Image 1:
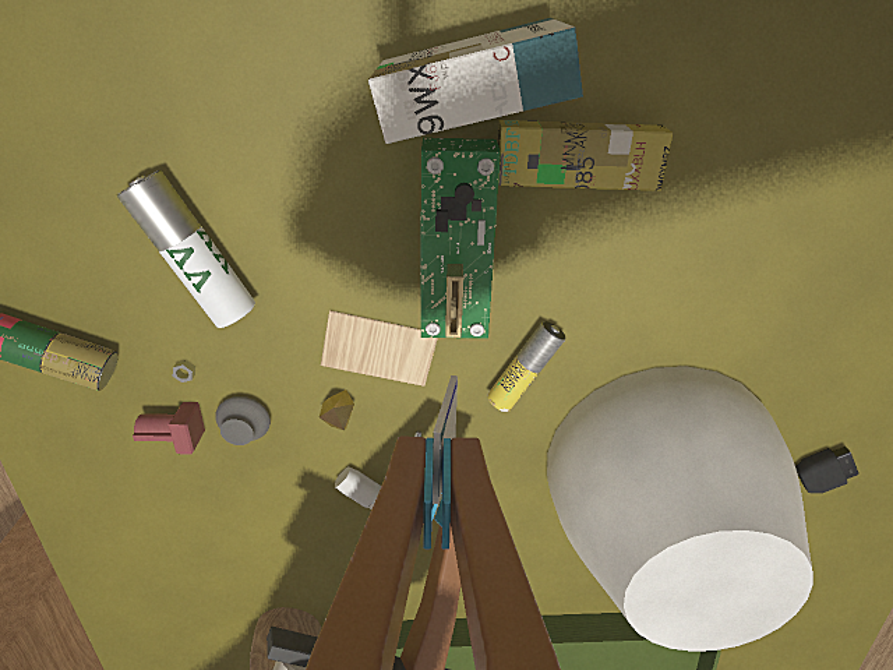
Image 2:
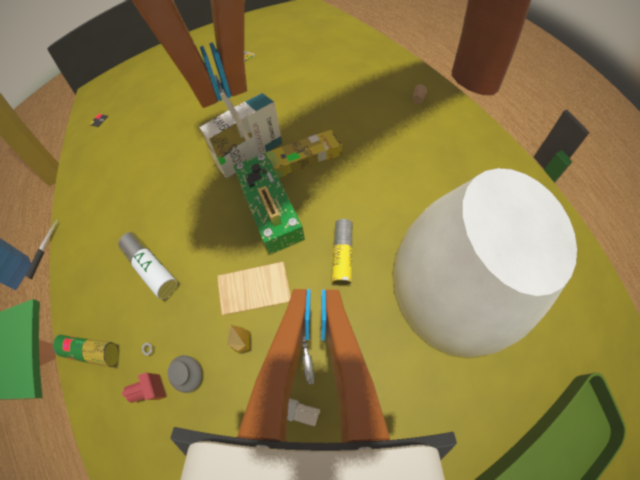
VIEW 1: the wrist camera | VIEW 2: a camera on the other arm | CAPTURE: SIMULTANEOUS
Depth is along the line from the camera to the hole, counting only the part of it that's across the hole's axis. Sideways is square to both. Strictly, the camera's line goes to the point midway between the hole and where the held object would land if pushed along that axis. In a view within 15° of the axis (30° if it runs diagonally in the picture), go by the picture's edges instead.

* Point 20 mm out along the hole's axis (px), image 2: (262, 184)
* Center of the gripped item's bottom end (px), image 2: (243, 128)
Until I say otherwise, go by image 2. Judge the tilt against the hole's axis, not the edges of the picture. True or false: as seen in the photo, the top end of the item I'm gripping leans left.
True
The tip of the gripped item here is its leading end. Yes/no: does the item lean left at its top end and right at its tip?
yes
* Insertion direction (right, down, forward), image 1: [0.00, -0.50, 0.87]
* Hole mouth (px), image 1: (454, 308)
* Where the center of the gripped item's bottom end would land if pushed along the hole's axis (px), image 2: (266, 200)
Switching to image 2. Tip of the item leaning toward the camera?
Yes
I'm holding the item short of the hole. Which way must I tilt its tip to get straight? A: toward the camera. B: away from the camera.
B
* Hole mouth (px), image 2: (268, 201)
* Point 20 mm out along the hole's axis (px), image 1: (454, 332)
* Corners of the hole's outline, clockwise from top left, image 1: (452, 281), (458, 282), (456, 333), (450, 333)
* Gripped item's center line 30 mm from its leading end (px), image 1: (437, 465)
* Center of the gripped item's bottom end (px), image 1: (453, 408)
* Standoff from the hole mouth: 70.7 mm
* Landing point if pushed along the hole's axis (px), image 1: (451, 306)
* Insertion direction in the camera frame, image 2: [0.04, 0.45, 0.89]
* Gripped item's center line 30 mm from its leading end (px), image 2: (219, 86)
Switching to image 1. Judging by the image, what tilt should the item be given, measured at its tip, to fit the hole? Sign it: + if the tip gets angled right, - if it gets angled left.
-9°
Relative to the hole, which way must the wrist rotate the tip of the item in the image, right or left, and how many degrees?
Left, 9 degrees
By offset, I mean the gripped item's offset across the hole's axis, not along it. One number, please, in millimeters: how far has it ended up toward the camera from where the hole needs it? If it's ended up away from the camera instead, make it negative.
+1.1 mm
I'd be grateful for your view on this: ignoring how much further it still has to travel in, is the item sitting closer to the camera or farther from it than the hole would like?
closer
